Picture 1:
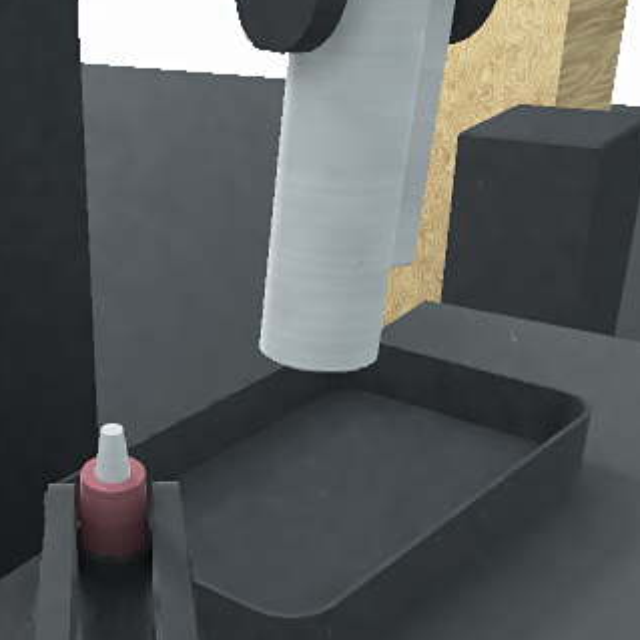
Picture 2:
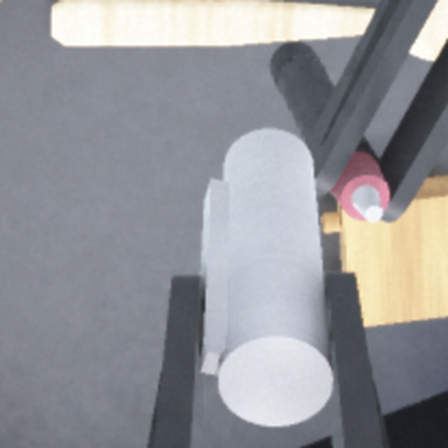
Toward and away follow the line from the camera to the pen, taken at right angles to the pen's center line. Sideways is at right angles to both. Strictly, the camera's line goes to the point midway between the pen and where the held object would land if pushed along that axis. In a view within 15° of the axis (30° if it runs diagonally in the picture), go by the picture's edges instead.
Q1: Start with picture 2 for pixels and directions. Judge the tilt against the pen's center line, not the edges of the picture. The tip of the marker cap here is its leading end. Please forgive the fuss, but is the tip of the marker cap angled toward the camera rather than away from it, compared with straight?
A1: Yes
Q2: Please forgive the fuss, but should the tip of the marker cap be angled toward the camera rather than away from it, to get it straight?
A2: No
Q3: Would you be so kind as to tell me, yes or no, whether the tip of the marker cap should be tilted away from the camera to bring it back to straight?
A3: Yes
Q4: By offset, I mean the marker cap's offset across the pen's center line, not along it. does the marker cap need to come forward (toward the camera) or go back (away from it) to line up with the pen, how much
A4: back, 19.6 mm
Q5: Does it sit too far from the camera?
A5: No.
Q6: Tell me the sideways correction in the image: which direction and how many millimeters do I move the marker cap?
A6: Right, 10.9 mm
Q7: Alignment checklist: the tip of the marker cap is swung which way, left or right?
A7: right
